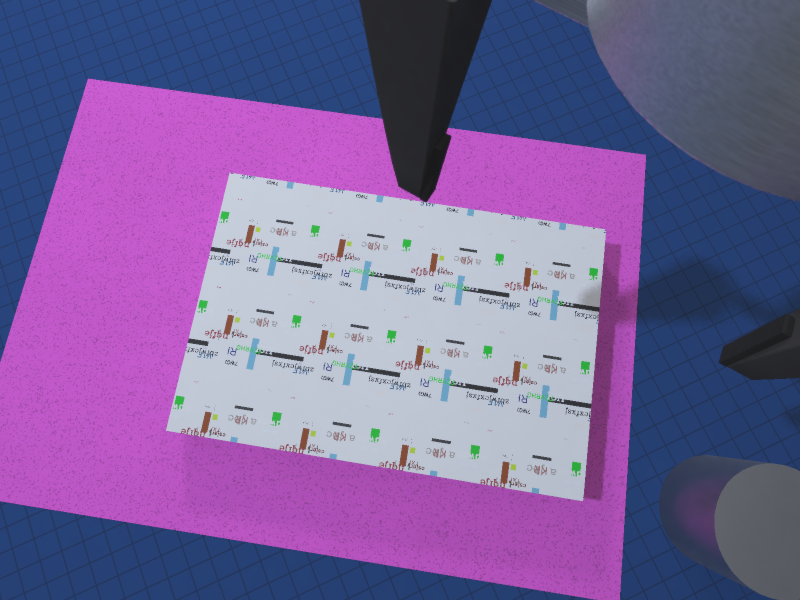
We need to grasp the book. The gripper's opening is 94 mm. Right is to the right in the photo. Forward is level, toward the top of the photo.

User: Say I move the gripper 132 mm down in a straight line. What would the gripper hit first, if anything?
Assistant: The book
